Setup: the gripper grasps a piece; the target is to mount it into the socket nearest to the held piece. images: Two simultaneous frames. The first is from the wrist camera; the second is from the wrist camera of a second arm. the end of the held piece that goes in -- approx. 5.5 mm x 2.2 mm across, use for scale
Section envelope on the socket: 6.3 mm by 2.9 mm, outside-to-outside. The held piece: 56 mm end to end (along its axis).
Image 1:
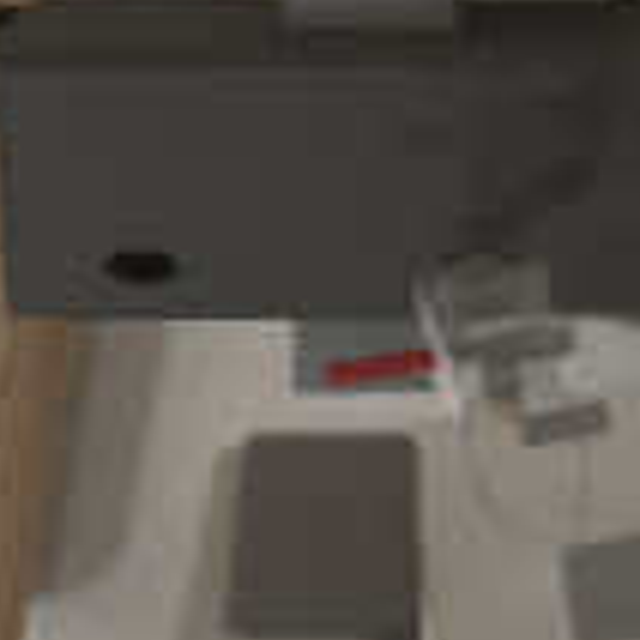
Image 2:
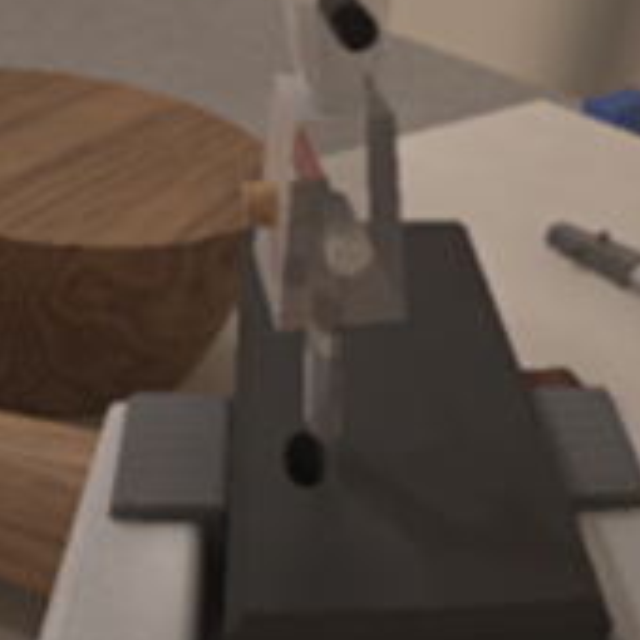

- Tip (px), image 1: (472, 267)
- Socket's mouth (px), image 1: (480, 266)
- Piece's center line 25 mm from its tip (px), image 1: (511, 400)
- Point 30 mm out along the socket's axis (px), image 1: (503, 428)
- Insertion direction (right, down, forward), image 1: [0.02, -0.25, 0.97]
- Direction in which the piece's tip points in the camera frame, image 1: [-0.04, -0.24, 0.97]
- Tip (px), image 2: (321, 418)
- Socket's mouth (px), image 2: (305, 458)
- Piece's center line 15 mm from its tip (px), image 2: (328, 231)
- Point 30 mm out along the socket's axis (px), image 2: (314, 42)
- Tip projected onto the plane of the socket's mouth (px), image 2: (319, 451)
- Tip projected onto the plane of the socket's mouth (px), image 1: (470, 254)
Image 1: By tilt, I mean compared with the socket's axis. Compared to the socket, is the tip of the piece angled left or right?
Left.
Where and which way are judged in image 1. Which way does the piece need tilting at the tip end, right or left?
Right
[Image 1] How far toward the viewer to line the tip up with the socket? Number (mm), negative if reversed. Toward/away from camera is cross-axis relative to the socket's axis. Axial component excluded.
-1.2
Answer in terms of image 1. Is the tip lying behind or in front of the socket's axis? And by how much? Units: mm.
In front, 1.2 mm
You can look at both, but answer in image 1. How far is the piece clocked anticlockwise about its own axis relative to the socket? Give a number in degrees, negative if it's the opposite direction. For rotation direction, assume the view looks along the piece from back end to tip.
9
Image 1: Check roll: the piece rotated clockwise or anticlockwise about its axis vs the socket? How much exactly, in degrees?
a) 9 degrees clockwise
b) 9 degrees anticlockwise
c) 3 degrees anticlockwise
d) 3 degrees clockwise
b
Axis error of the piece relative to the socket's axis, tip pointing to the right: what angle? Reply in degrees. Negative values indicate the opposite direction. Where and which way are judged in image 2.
0
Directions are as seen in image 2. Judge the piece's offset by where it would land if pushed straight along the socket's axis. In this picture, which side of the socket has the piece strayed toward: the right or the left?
It has strayed toward the right.
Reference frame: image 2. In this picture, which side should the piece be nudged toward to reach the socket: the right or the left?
It should be nudged toward the left.
